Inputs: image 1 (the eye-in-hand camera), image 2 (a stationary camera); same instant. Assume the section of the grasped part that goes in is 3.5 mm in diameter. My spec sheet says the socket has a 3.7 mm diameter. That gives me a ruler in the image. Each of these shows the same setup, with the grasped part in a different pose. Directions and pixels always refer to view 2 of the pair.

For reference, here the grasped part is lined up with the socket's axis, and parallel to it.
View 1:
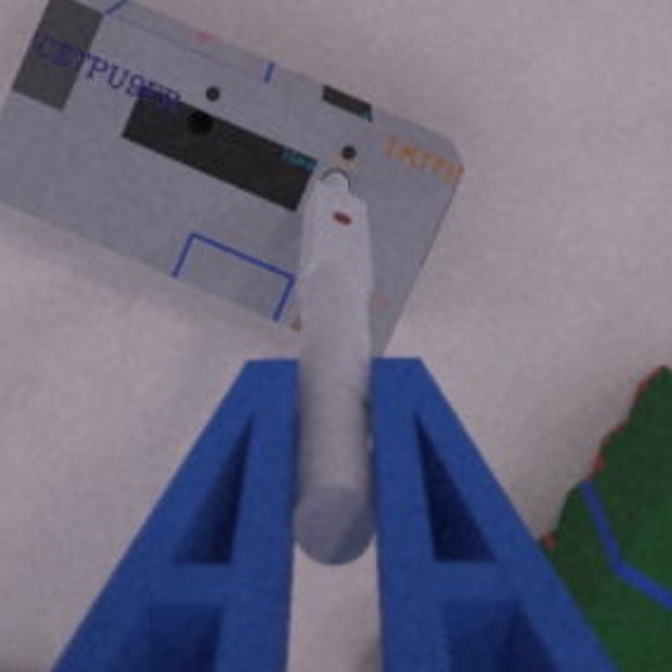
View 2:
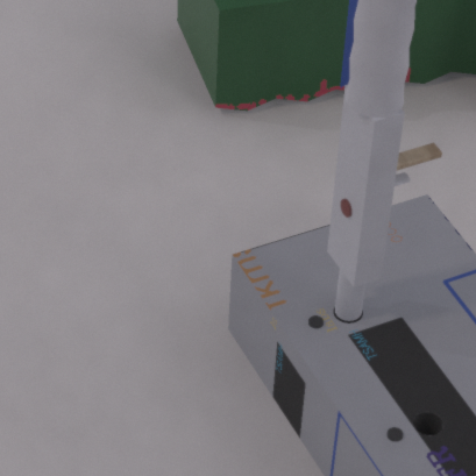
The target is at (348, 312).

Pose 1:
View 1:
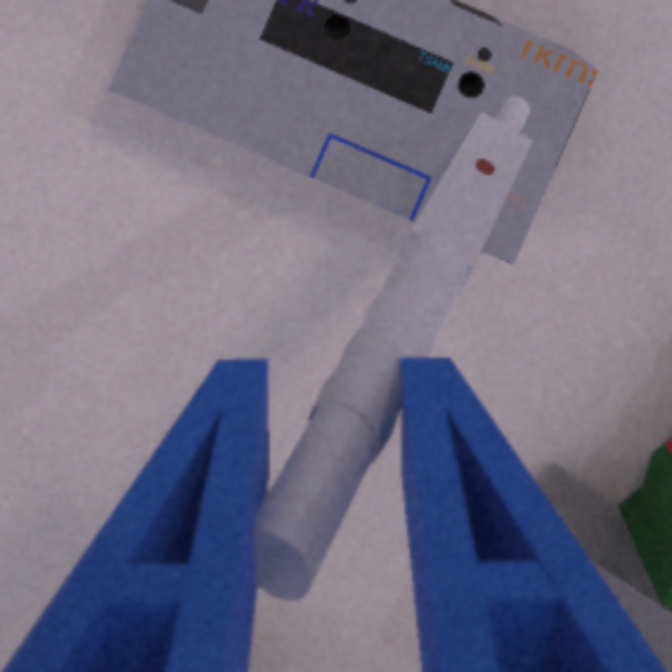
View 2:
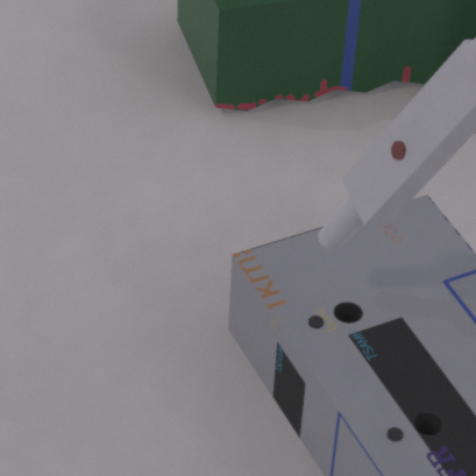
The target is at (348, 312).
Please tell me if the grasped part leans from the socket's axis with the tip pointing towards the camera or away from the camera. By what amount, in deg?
Away, 2 degrees
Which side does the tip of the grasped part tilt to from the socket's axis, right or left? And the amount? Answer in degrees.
Left, 27 degrees
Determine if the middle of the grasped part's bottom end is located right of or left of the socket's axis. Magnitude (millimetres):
Left, 3.5 mm
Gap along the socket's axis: 8.9 mm

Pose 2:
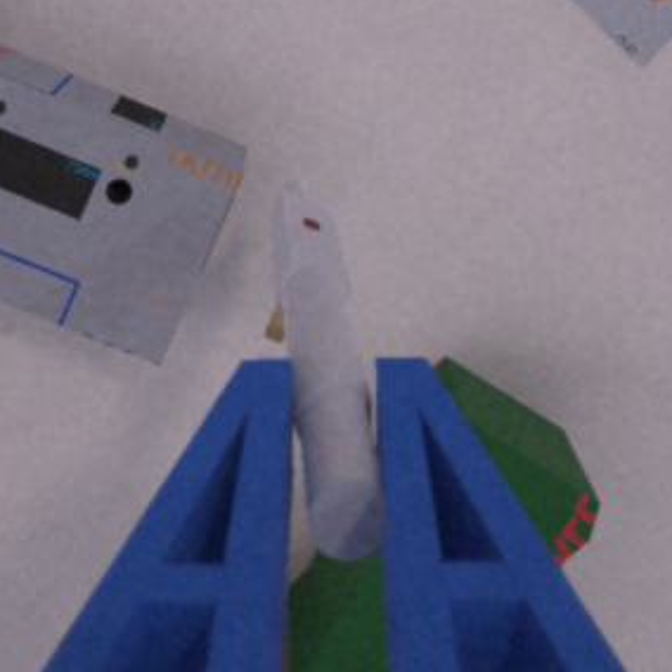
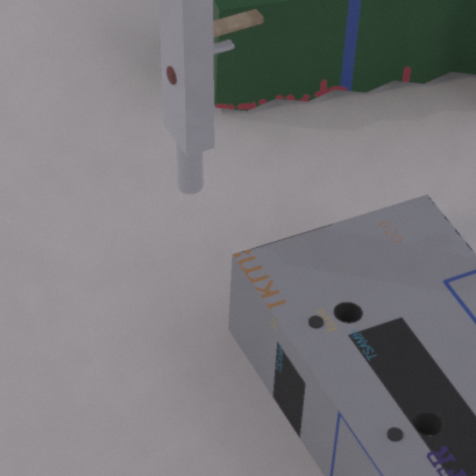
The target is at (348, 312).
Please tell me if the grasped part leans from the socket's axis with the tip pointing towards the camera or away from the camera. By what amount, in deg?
0 degrees
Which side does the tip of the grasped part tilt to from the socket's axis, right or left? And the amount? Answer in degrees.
Right, 2 degrees
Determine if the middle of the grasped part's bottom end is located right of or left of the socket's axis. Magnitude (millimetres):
Left, 21.9 mm
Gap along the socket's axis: 7.4 mm

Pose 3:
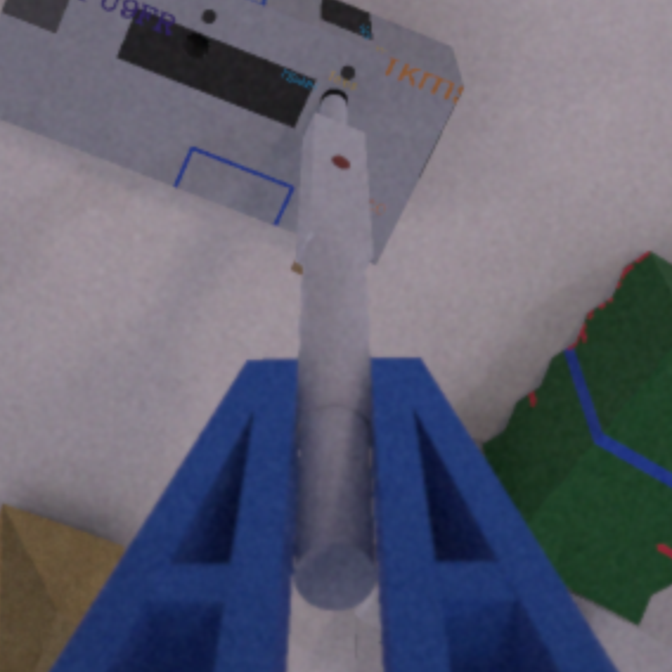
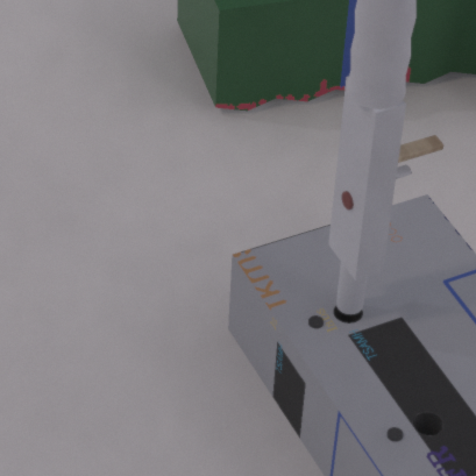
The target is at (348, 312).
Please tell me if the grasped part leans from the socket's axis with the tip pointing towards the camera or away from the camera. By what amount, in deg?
0 degrees
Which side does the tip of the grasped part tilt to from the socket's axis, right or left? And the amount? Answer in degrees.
0 degrees
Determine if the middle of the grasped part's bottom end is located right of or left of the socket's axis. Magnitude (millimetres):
Right, 0.1 mm
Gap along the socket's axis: 1.4 mm

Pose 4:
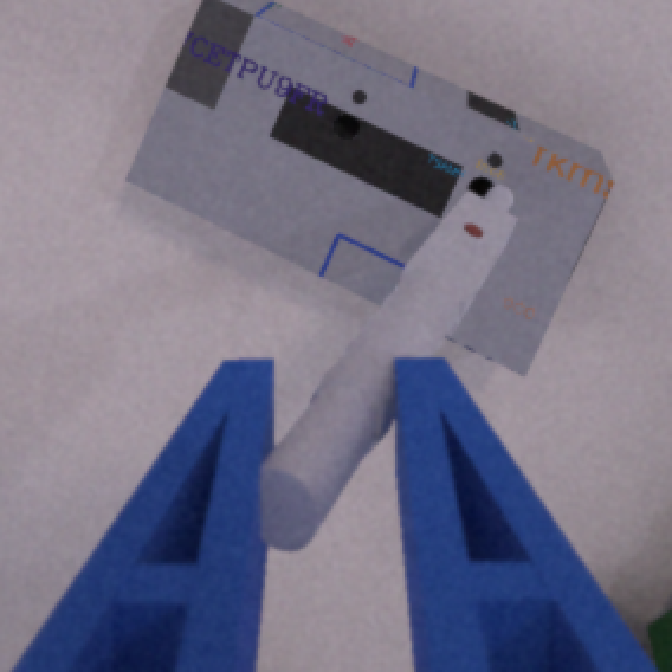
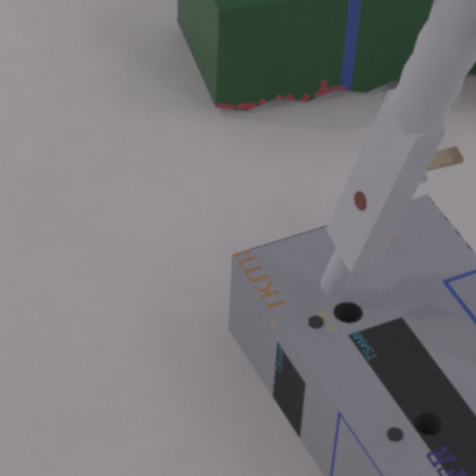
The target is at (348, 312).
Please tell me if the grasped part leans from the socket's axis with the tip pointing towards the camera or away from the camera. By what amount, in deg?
Away, 8 degrees
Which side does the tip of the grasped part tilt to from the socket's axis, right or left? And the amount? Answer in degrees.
Left, 12 degrees
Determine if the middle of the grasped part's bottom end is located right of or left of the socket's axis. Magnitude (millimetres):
Left, 2.3 mm
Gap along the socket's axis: 3.4 mm
